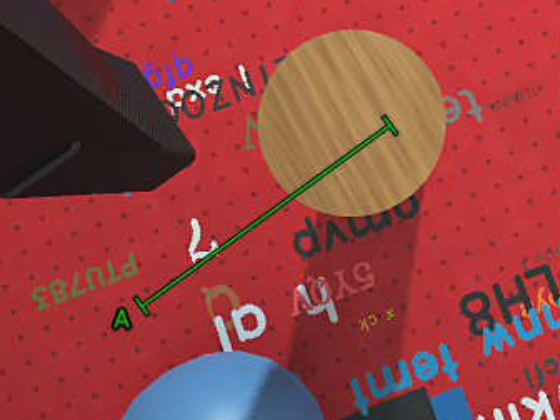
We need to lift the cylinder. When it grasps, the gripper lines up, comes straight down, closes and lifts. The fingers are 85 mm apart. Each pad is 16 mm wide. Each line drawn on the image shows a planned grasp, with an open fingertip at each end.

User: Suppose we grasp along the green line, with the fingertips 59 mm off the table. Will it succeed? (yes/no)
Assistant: no
